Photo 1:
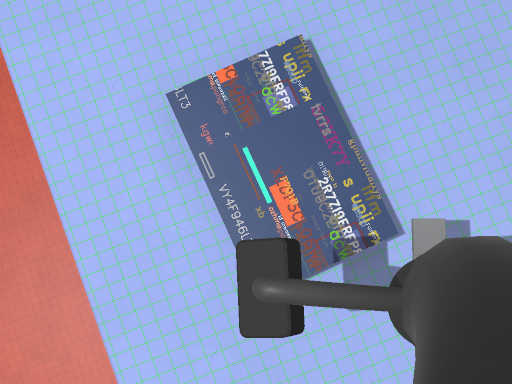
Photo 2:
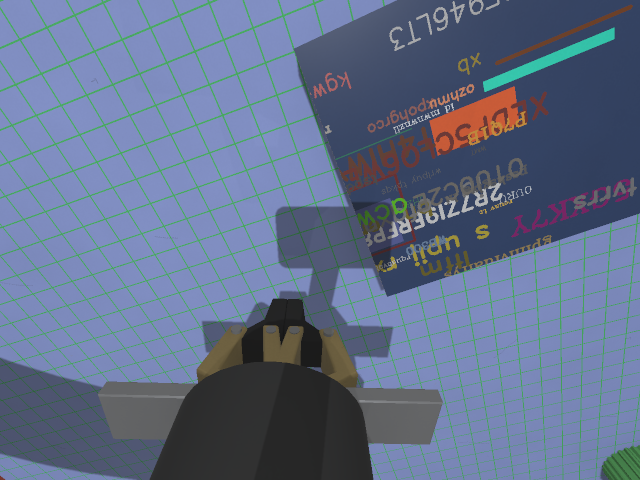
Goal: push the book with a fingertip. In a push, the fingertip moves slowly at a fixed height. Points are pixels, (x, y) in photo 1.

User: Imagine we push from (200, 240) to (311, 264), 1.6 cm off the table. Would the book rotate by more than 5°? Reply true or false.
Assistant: true
